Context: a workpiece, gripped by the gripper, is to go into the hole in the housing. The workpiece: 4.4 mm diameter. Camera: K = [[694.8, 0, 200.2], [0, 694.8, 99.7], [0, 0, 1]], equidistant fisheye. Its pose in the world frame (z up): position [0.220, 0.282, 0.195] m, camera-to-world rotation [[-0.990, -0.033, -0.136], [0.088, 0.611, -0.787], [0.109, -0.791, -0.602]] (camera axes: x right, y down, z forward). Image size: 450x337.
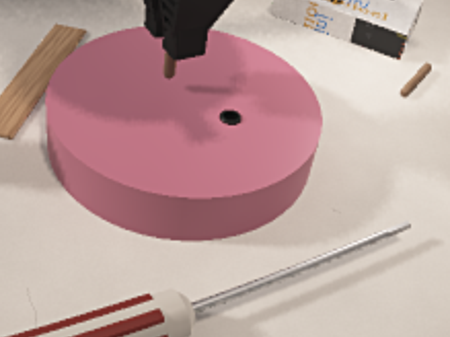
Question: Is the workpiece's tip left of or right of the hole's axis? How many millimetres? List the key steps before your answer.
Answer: Bottom at [168, 77], hole at [230, 115]
Gap along the axis ≈ 3.2 mm
Pushed straight in, it lands at [168, 84]
Its miss has a component of 66.5 px left
Scale that way ≈ 2.85 px/mm
Offset = 66.5 / 2.85 = 23.3 mm
Answer: 23.3 mm left

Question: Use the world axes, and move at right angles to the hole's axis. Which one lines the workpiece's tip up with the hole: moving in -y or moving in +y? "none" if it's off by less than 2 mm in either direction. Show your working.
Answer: Move right ≈ 23.3 mm, along [-0.99, 0.17, 0.00]
Move away from the camera ≈ -12.9 mm, along [-0.17, -0.99, 0.00]
y: 23.3 × 0.17 + -12.9 × -0.99 = 16.7 mm
Answer: +y

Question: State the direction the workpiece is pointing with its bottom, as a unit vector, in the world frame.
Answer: [0.00, 0.00, -1.00]

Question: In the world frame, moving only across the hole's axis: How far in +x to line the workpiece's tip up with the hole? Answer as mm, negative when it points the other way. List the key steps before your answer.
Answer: Move right ≈ 23.3 mm, along [-0.99, 0.17, 0.00]
Move away from the camera ≈ -12.9 mm, along [-0.17, -0.99, 0.00]
x: 23.3 × -0.99 + -12.9 × -0.17 = -20.9 mm
Answer: -20.9

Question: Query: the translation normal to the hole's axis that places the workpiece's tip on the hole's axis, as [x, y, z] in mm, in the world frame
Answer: [-20.8, 16.6, 0.0]

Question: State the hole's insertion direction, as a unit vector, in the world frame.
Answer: [0.00, 0.00, -1.00]

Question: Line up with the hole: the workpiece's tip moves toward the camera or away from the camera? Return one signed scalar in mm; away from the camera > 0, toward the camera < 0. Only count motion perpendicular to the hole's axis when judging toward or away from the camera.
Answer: -12.9

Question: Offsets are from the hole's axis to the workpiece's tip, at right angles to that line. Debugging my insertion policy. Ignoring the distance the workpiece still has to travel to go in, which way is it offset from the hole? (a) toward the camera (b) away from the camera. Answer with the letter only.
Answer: b
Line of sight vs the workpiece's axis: 55°
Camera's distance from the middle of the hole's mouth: 23.9 cm
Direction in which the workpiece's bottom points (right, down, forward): [-0.11, 0.79, 0.60]
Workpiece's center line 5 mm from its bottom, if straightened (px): [170, 66]
